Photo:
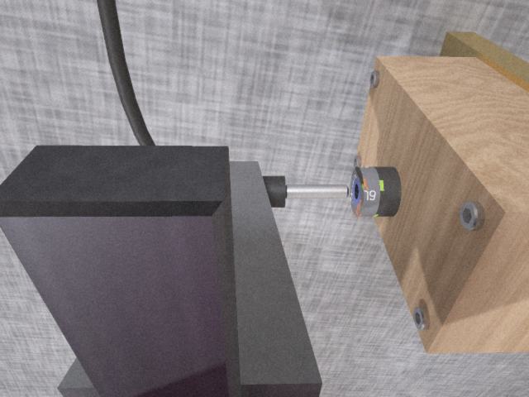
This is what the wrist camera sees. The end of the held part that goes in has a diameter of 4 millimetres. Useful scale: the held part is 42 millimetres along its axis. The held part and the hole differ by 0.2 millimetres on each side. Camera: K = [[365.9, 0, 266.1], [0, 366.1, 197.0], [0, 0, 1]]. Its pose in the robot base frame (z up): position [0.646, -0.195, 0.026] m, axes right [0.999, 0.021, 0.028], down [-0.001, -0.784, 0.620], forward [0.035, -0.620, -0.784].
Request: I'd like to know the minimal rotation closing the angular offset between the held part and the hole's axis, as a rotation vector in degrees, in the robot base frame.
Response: [0, 0, 0]

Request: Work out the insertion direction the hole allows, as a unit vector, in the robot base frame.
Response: [1.00, 0.00, 0.00]

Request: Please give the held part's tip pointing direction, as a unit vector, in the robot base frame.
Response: [1.00, 0.00, 0.00]

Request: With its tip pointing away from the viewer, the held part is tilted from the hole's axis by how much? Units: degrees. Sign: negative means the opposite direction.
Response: 0

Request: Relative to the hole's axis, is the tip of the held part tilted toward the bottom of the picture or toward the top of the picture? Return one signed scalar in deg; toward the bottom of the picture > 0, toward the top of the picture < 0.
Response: 0

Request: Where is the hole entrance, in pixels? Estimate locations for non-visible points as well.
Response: x=356, y=191

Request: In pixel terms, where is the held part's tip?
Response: x=347, y=191

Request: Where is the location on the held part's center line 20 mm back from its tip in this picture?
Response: x=277, y=191

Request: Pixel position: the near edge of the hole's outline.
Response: x=358, y=191

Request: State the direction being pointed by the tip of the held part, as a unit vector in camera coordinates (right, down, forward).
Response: [1.00, 0.00, 0.03]

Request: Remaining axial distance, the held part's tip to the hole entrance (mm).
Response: 2.5 mm

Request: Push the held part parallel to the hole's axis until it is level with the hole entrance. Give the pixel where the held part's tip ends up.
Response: x=356, y=191
